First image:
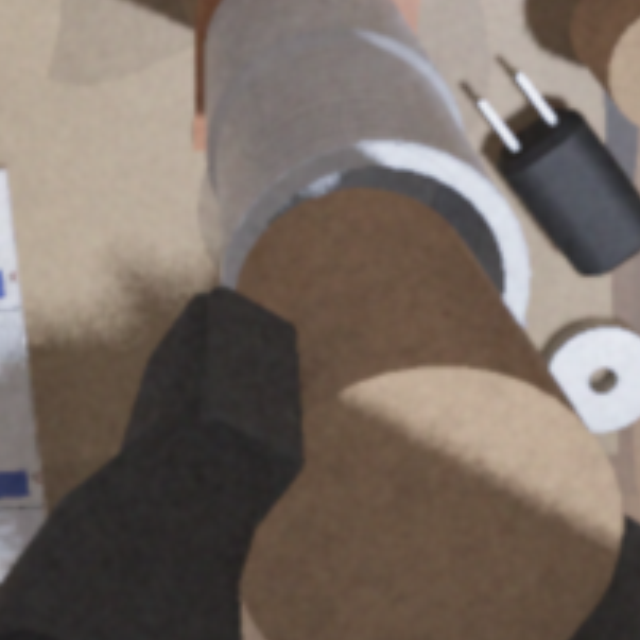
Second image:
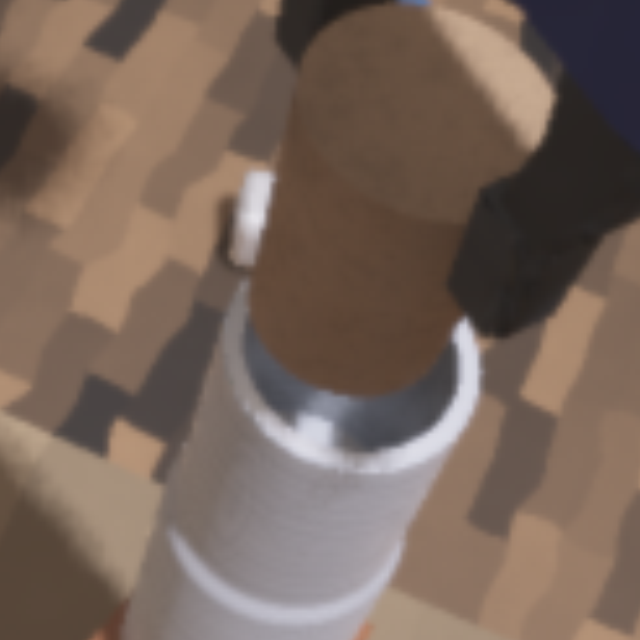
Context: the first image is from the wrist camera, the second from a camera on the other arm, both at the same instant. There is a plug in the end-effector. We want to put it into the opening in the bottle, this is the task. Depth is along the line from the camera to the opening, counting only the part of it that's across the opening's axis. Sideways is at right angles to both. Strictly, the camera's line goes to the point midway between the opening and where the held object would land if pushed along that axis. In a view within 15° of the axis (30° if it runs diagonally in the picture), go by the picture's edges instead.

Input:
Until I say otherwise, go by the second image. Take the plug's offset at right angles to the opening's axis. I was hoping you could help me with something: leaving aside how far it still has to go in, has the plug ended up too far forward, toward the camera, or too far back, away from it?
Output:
back
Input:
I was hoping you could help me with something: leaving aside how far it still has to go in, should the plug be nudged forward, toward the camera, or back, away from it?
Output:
forward
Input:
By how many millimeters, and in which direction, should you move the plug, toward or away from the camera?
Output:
2.0 mm toward the camera
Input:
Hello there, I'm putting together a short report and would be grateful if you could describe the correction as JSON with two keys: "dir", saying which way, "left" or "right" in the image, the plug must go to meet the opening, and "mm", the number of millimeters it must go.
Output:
{"dir": "right", "mm": 3.0}
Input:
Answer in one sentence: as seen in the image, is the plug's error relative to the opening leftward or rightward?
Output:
Its error is leftward.
